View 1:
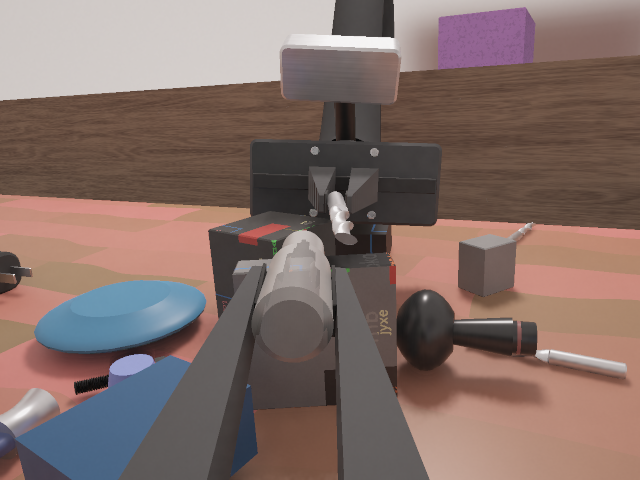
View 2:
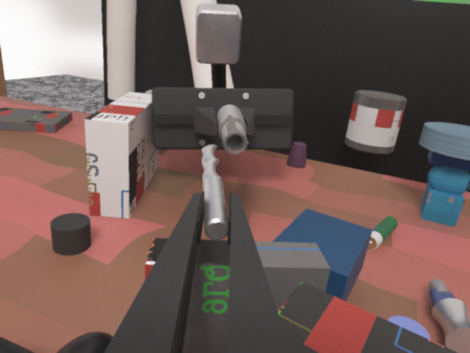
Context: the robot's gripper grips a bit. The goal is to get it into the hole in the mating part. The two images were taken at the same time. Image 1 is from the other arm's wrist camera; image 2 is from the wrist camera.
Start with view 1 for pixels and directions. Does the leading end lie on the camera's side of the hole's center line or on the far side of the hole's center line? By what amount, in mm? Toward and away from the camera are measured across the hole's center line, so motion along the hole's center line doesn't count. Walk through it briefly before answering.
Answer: View 1: leading end at (346, 238), hole at (303, 250)
View 2: leading end at (209, 148), hole at (235, 143)
Let g be the gap along the axis, d the offset away from view 1's camera, and s the offset to the right in view 1
s ≈ 12.0 mm
In view 1 it looks 5.2 mm out along the axis: 0.27 g - 0.95 d + 0.16 s = 5.2
In view 2 it looks -0.5 mm out along the axis: 0.33 g + 0.91 d - 0.26 s = -0.5
Solving: g = 9.8 mm, d = -0.7 mm
Answer: camera's side, 0.7 mm
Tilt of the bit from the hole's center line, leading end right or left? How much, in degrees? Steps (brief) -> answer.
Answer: Leading end at (346, 238)
50 mm back along its center line: (337, 206)
If it were straight, that would be at (340, 206)
The difference has a component of 3.2 px left
At about 2.61 px/mm, that's 3.2 / 2.61 = 1.2 mm
Its back end leans asin(1.2 / 50) = 1° that way, so its leading end points right
Answer: right, 1°
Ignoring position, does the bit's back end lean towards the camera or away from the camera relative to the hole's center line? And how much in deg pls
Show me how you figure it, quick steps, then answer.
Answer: Leading end at (346, 238)
50 mm back along its center line: (337, 206)
If it were straight, that would be at (340, 206)
The difference has a component of 0.1 px away from the camera
At about 2.57 px/mm, that's 0.1 / 2.57 = 0.0 mm
Its back end leans asin(0.0 / 50) = 0° that way
Answer: 0°
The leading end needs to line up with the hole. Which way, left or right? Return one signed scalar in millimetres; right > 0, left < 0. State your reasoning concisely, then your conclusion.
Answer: Leading end at (346, 238), hole at (303, 250)
Gap along the axis ≈ 9.8 mm
Pushed straight in, it lands at (347, 247)
Its miss has a component of 44.7 px right
Scale that way ≈ 3.73 px/mm
Offset = 44.7 / 3.73 = 12.0 mm
Answer: -12.0
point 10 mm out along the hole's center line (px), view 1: (304, 241)
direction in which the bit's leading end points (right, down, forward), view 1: [0.02, 0.25, -0.97]
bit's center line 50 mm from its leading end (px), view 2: (214, 202)
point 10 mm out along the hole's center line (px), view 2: (237, 151)
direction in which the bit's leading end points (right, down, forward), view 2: [-0.09, -0.40, 0.91]
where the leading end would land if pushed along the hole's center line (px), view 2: (209, 141)
